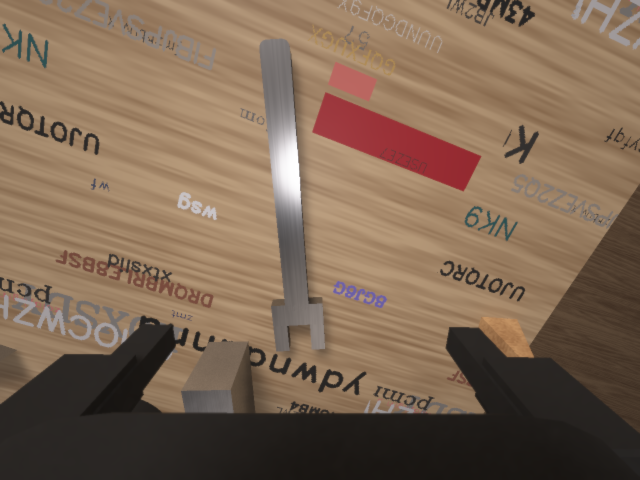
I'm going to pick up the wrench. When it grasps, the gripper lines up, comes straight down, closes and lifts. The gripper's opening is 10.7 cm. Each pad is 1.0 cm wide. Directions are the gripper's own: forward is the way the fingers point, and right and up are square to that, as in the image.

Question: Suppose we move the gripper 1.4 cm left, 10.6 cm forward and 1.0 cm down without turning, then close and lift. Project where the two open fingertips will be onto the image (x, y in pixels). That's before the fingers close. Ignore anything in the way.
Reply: [225, 259] and [363, 261]

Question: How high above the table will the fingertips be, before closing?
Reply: 0.5 cm

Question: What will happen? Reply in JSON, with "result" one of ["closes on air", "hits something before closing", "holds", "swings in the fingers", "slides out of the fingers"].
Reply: {"result": "holds"}

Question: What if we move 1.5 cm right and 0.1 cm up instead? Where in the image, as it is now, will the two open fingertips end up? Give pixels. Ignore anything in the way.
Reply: [214, 331] and [482, 333]

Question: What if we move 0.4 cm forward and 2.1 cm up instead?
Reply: [174, 278] and [449, 282]
